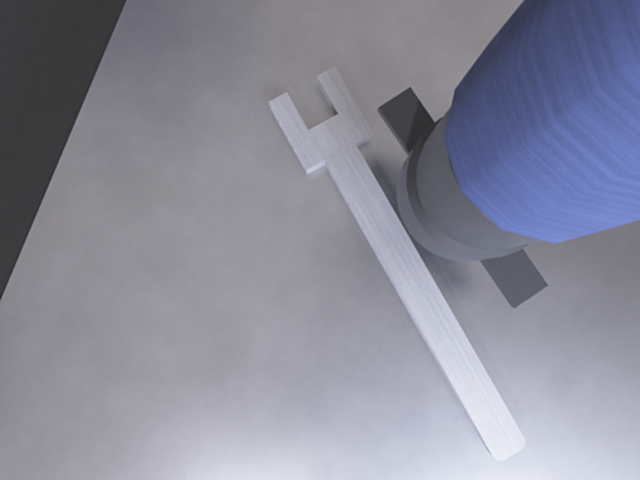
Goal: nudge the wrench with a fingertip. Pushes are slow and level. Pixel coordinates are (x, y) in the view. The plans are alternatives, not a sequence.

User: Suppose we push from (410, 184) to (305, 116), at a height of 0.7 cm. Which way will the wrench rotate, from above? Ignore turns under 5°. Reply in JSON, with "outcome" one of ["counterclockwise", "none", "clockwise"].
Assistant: {"outcome": "counterclockwise"}

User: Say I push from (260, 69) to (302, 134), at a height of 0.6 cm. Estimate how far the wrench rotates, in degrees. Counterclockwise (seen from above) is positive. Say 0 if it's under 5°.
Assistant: 0

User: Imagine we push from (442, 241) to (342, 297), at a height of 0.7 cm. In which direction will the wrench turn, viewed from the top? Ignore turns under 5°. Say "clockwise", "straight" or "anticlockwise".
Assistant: clockwise

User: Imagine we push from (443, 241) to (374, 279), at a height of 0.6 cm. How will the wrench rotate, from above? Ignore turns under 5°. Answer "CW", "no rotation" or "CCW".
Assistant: CW

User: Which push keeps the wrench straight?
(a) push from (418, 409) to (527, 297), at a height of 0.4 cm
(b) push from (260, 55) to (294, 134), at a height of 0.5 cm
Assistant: (b)

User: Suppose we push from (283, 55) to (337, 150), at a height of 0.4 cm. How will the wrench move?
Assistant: It slides along with almost no turn.

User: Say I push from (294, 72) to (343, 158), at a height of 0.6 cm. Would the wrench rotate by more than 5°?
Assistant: No.
